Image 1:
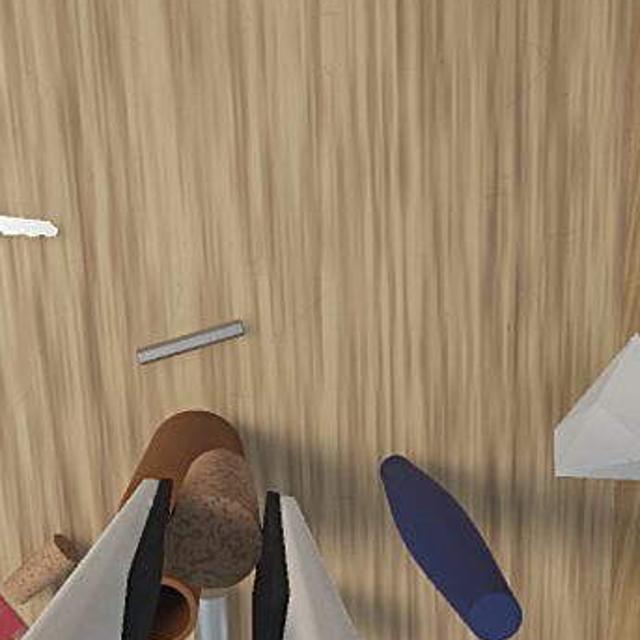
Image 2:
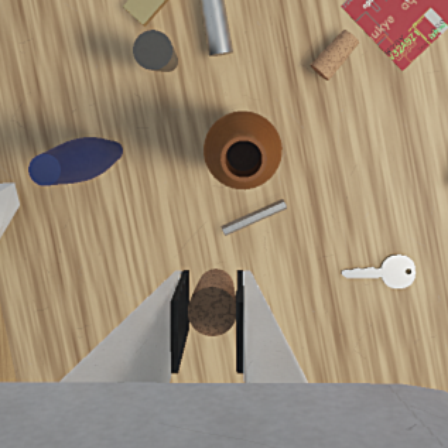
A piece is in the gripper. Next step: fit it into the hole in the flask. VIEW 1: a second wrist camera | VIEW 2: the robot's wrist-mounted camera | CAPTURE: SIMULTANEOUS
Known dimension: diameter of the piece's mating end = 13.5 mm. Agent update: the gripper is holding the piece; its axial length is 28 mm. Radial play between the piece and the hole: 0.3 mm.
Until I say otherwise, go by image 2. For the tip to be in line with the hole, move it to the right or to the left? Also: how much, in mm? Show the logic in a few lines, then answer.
Tip at (216, 286), hole at (243, 159)
Gap along the axis ≈ 28.1 mm
Pushed straight in, it lands at (218, 265)
Its miss has a component of 24.9 px to the left
Scale that way ≈ 2.63 px/mm
Offset = 24.9 / 2.63 = 9.5 mm
Answer: right, 9.5 mm

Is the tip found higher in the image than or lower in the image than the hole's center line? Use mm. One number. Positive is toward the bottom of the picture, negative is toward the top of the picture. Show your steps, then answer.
Tip at (216, 286), hole at (243, 159)
Gap along the axis ≈ 28.1 mm
Pushed straight in, it lands at (218, 265)
Its miss has a component of 106.7 px toward the bottom of the picture
Scale that way ≈ 2.62 px/mm
Offset = 106.7 / 2.62 = 40.7 mm
Answer: 40.7

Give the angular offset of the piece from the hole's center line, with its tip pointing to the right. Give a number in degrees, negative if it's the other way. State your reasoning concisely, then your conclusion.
Tip at (216, 286)
20 mm back along its center line: (213, 303)
If it were straight, that would be at (213, 305)
The difference has a component of 0.0 px to the left
At about 3.32 px/mm, that's 0.0 / 3.32 = 0.0 mm
Its back end leans asin(0.0 / 20) = 0° that way
Answer: 0
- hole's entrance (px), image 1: (158, 613)
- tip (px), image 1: (220, 481)
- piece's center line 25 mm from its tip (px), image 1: (213, 534)
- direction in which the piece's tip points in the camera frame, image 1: [0.00, -0.24, 0.97]
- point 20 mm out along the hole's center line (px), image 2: (244, 163)
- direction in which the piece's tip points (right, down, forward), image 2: [0.01, -0.01, 1.00]
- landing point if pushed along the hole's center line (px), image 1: (224, 443)

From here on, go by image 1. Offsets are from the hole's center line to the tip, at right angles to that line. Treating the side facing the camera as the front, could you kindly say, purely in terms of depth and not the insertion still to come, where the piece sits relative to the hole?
In front of it

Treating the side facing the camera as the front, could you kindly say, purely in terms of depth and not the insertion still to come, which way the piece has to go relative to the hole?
Toward the back
